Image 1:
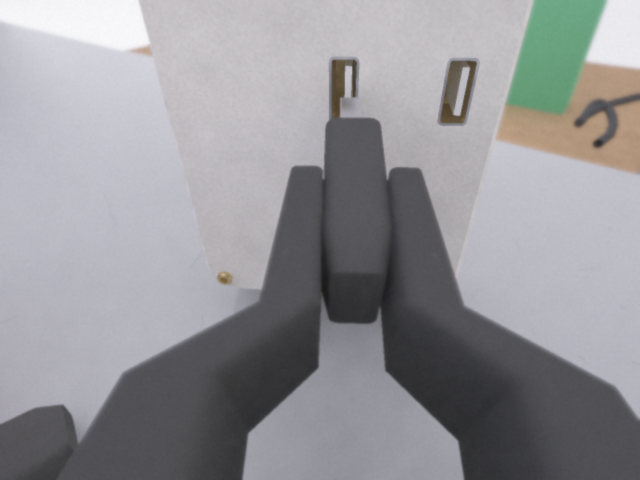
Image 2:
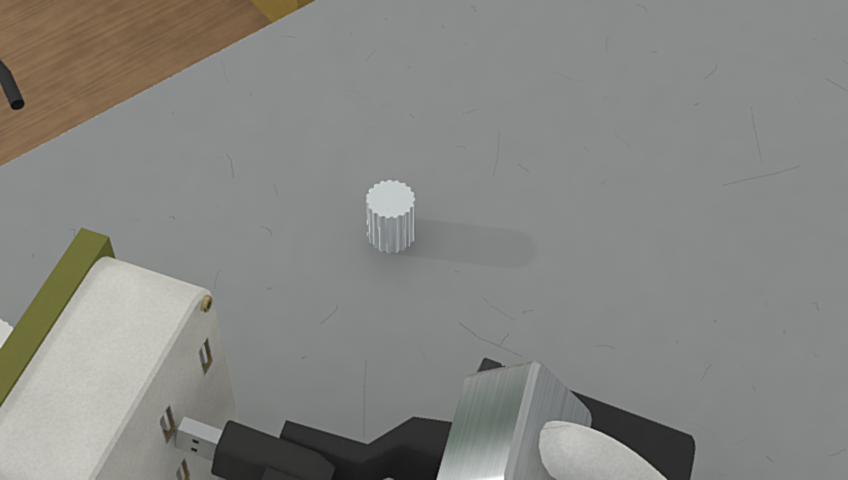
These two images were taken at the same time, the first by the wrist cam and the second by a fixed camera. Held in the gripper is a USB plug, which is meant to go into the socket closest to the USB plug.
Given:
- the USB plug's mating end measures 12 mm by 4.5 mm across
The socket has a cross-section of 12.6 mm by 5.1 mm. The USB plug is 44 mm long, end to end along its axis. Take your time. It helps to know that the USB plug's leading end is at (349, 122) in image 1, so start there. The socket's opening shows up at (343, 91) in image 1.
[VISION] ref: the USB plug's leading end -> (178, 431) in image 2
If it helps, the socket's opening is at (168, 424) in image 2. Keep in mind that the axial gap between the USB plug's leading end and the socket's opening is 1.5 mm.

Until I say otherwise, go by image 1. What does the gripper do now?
Tilt the USB plug's back end 6° left and 11° towards the camera, pivoting on its tip. Move the USB plug 2.4 mm left and 5.7 mm towards the camera. Then guide it straight in.
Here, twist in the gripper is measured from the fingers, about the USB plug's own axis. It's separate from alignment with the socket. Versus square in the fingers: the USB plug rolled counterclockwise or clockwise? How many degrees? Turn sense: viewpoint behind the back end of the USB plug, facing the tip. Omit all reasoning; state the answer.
0°
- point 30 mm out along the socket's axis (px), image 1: (330, 157)
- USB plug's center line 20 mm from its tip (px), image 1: (351, 185)
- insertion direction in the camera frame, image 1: [0.12, -0.62, 0.77]
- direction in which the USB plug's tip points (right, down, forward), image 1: [0.03, -0.77, 0.64]
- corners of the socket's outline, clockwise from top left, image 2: (169, 405), (175, 427), (167, 442), (160, 420)
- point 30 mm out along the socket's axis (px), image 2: (267, 459)
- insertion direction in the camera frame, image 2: [-0.93, -0.29, 0.21]
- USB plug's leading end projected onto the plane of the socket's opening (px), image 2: (173, 429)
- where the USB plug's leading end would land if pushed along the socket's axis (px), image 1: (350, 119)
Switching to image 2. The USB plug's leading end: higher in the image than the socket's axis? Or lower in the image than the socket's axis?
lower
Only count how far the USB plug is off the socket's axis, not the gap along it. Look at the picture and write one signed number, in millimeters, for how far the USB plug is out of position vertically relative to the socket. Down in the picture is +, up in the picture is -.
+1.0 mm
